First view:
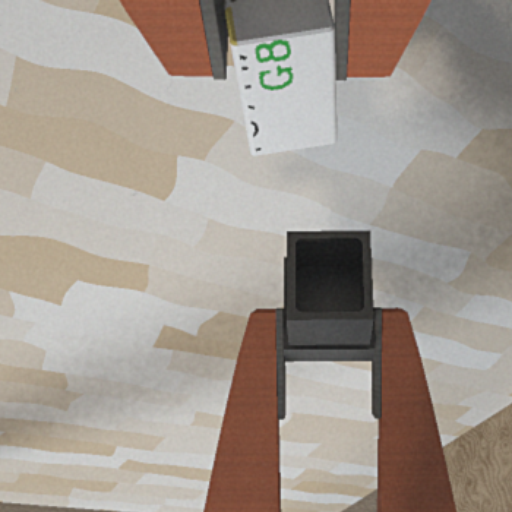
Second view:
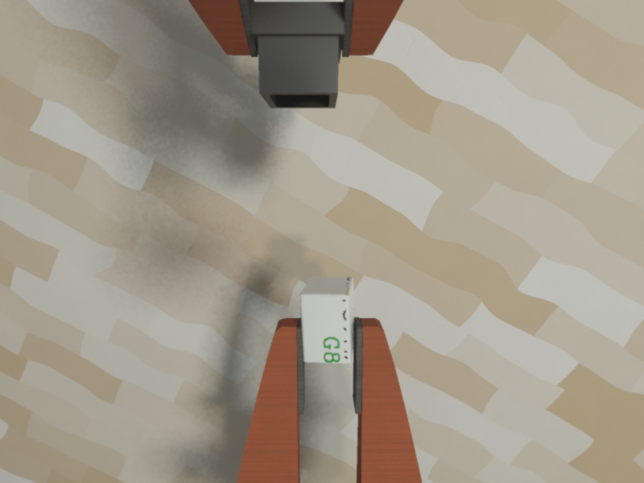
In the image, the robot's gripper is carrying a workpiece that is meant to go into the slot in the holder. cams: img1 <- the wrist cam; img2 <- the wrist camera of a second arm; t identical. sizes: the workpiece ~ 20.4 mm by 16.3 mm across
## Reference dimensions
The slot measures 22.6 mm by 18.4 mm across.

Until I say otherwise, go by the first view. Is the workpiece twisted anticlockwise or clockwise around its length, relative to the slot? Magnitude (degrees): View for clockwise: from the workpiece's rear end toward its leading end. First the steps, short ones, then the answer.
Across its leading end, its midline runs from x=246, y=115 to x=327, y=102
Matched to the slot, that would run from x=246, y=110 to x=327, y=107
So it's rolled about 9° anticlockwise
So: anticlockwise, 9°
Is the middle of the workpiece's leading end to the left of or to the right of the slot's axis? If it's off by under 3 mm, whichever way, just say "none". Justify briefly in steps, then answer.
Leading end at x=286, y=108, slot at x=329, y=274
Gap along the axis ≈ 61.6 mm
Pushed straight in, it lands at x=296, y=275
Its miss has a component of 33.2 px to the left
Scale that way ≈ 3.7 px/mm
Offset = 33.2 / 3.7 = 9.0 mm
So: left
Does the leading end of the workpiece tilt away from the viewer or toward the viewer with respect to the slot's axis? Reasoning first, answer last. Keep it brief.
Leading end at x=286, y=108
20 mm back along its center line: x=276, y=14
If it were straight, that would be at x=281, y=18
The difference has a component of 4.3 px away from the viewer
At about 4.77 px/mm, that's 4.3 / 4.77 = 0.9 mm
Its rear end leans asin(0.9 / 20) = 3° that way, so its leading end points toward the viewer
So: toward
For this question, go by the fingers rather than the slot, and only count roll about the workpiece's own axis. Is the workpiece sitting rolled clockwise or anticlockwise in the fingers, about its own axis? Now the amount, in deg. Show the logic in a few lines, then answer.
Across its leading end, its midline runs from x=246, y=115 to x=327, y=102
Square in the fingers, that would run from x=246, y=109 to x=327, y=107
So it's rolled about 9° anticlockwise
So: anticlockwise, 9°
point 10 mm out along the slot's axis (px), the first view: x=330, y=254
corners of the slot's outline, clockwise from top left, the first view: x=295, y=238, x=362, y=237, x=364, y=311, x=295, y=312
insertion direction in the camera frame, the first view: [0.00, 0.30, 0.95]
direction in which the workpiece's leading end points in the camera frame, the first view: [0.04, 0.34, 0.94]
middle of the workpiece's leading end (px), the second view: x=328, y=284
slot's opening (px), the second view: x=301, y=101
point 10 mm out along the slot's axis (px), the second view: x=301, y=133
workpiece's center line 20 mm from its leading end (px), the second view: x=330, y=337
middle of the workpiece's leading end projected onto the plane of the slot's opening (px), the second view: x=328, y=101
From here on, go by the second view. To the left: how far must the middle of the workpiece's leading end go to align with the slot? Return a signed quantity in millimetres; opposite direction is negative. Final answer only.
9.0
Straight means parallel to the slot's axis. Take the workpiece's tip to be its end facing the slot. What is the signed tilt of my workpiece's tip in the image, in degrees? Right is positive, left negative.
-2°
